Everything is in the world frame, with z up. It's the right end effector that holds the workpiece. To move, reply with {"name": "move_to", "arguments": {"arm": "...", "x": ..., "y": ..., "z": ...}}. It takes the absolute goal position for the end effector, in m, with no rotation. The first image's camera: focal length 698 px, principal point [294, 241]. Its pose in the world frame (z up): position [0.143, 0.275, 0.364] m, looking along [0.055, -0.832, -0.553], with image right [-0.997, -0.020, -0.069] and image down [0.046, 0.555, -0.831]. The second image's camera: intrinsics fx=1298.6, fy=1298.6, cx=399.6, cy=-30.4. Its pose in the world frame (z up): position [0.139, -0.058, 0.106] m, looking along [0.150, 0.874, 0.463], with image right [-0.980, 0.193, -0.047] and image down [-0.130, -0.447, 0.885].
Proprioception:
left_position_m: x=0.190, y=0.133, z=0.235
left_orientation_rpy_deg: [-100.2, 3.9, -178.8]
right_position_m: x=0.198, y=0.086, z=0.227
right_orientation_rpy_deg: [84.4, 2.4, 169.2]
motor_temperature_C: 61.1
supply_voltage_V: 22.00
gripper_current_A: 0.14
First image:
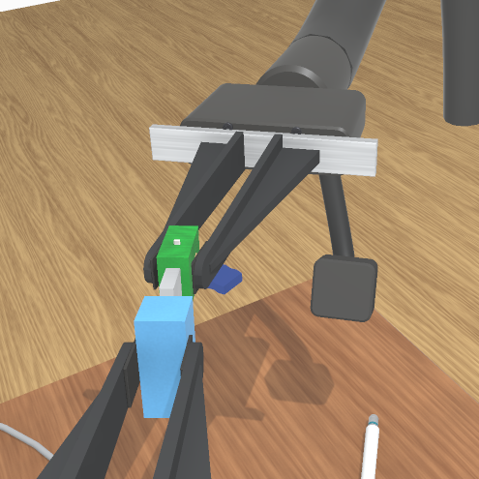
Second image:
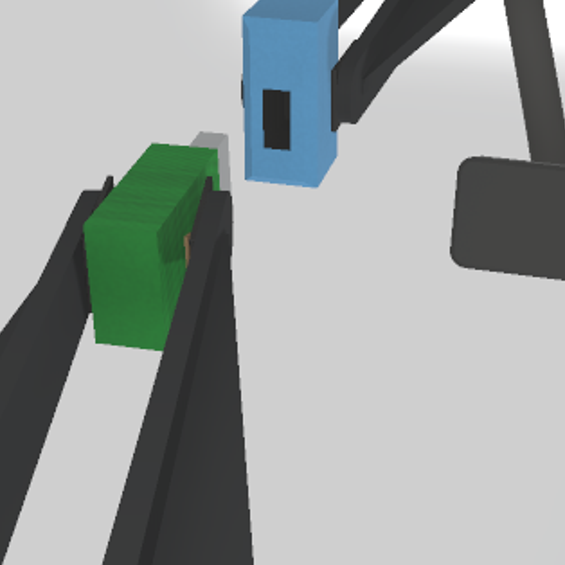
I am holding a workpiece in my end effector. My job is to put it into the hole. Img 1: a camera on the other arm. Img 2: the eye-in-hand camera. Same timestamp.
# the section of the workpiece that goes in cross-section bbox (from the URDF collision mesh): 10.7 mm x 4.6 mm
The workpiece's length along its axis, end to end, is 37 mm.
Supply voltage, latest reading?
22.00 V
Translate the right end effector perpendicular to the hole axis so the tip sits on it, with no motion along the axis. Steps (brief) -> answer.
Now at x=0.198, y=0.086, z=0.227
Move by x=-0.005, y=0.000, z=-0.001
x: 0.198 - 0.005 = 0.193
y: 0.086 + 0.000 = 0.086
z: 0.227 - 0.001 = 0.226
So: {"name": "move_to", "arguments": {"arm": "right", "x": 0.193, "y": 0.086, "z": 0.226}}
